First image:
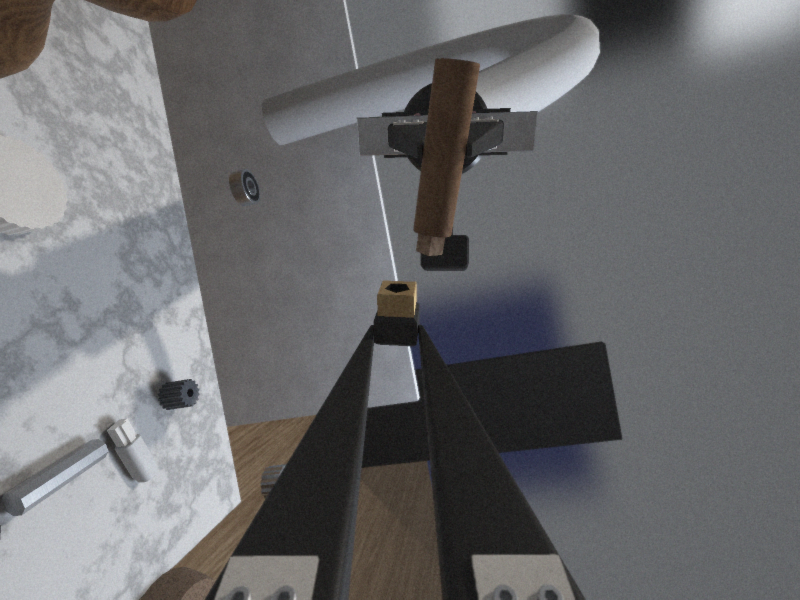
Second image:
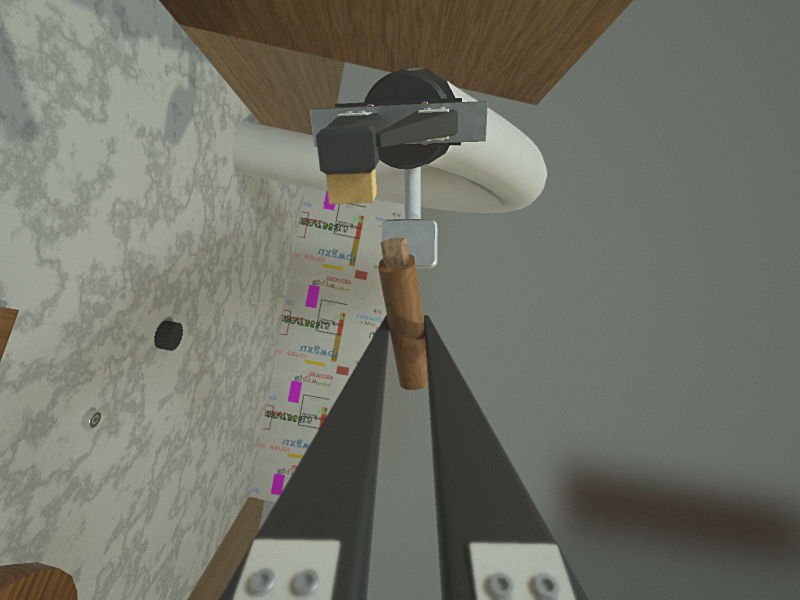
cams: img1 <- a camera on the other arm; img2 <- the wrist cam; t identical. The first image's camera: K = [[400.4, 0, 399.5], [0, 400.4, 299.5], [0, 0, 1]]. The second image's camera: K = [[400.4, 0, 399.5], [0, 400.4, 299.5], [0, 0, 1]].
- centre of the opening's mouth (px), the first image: (397, 287)
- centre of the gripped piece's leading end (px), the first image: (429, 251)
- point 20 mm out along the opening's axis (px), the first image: (397, 242)
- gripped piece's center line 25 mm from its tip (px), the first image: (438, 187)
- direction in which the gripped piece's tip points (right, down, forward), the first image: [-0.11, 0.90, 0.41]
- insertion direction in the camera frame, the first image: [0.00, 0.91, 0.42]
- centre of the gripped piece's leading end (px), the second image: (393, 241)
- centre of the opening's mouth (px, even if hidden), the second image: (354, 199)
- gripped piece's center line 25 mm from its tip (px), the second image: (402, 298)
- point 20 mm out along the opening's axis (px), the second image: (358, 251)
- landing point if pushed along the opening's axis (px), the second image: (390, 195)
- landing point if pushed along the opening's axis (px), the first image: (427, 293)
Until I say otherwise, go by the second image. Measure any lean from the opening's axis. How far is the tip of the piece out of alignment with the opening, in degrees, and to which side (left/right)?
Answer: 6 degrees, left
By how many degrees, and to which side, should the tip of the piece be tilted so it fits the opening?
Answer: 6° to the right
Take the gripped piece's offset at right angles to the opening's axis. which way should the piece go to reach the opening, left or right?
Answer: left
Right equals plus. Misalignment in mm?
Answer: 13.4 mm
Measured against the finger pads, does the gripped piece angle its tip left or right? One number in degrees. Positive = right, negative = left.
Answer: -8
